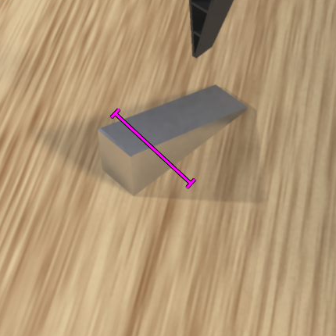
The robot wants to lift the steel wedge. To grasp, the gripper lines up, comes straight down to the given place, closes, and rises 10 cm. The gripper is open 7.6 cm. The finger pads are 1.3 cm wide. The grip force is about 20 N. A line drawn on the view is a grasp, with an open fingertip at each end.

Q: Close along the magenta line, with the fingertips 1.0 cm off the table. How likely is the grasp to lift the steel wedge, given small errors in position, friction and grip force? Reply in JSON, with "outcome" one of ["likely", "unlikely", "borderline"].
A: {"outcome": "likely"}
